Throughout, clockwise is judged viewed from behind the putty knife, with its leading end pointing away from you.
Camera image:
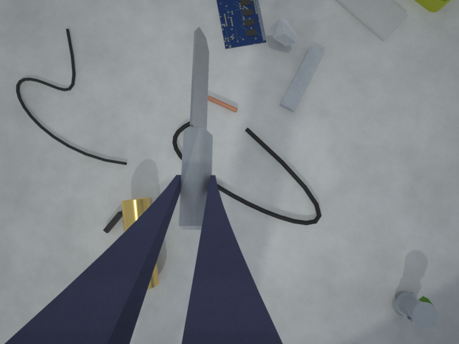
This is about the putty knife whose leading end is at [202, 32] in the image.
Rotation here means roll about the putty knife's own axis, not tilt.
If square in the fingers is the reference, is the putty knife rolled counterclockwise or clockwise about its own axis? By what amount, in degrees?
20° counterclockwise
